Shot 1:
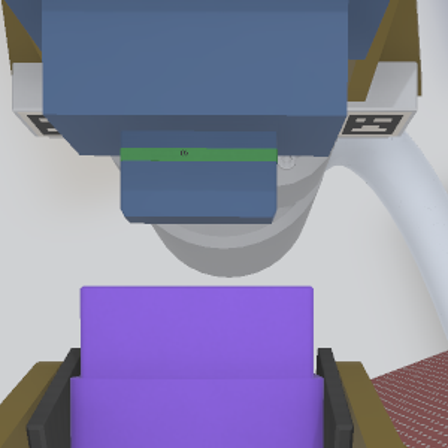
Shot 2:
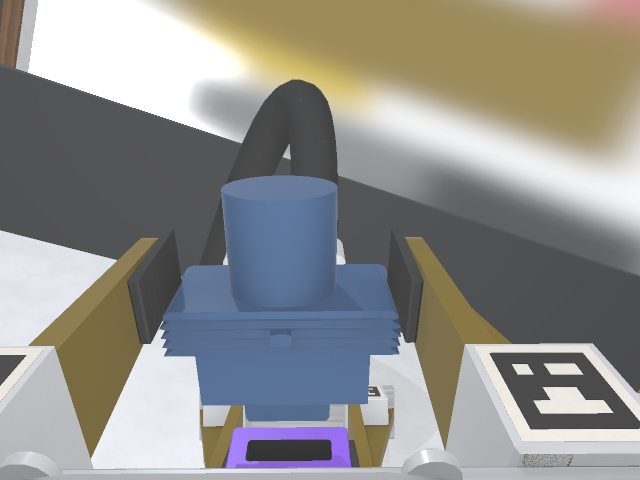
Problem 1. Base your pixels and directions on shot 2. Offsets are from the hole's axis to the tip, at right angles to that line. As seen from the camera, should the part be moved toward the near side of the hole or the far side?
near

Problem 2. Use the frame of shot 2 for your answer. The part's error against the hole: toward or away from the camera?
Away

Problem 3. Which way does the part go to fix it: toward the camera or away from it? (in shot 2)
Toward the camera, 3 mm.
